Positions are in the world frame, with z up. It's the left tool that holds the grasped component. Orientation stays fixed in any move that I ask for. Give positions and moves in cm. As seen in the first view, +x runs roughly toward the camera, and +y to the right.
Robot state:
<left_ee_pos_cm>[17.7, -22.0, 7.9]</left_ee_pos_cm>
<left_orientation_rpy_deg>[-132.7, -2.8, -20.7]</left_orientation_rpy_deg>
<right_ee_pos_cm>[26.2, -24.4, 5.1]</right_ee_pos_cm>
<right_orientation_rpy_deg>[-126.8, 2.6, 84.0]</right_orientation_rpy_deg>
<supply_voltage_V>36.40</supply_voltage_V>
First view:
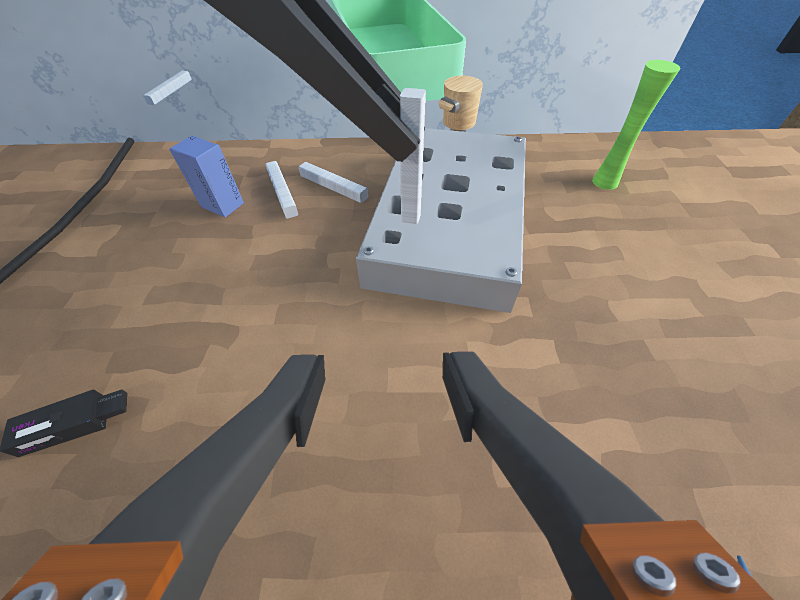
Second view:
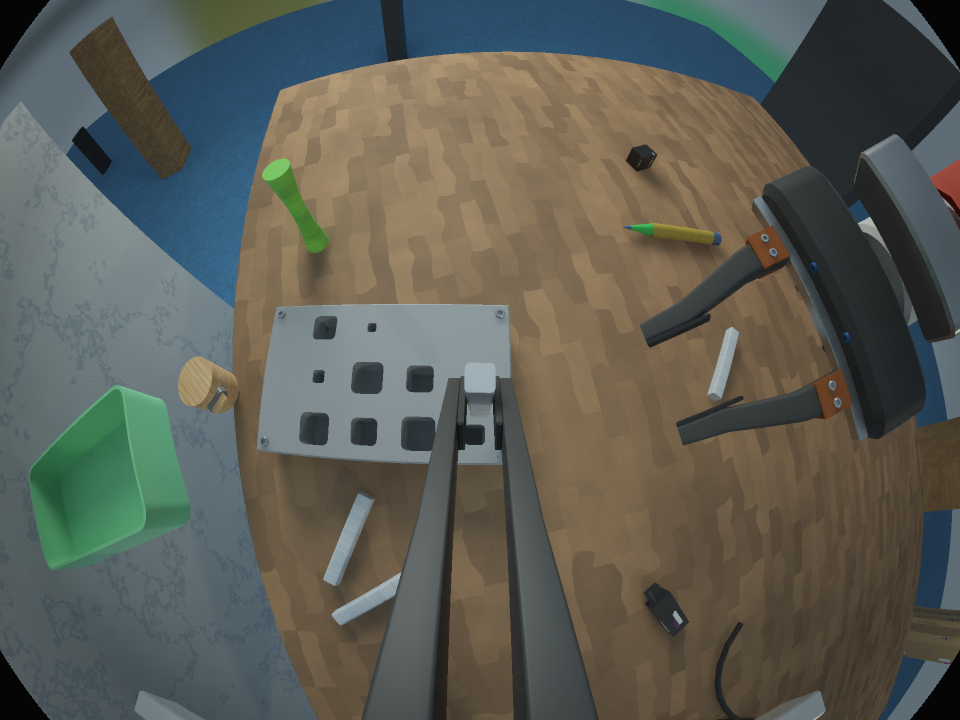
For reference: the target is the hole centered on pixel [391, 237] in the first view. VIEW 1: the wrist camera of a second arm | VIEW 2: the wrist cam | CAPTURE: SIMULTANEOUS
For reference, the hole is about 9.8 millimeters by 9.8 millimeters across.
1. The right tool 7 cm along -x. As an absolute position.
[19.2, -24.4, 5.1]
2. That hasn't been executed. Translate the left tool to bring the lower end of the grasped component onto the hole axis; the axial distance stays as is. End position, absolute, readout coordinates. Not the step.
[17.2, -22.9, 7.9]
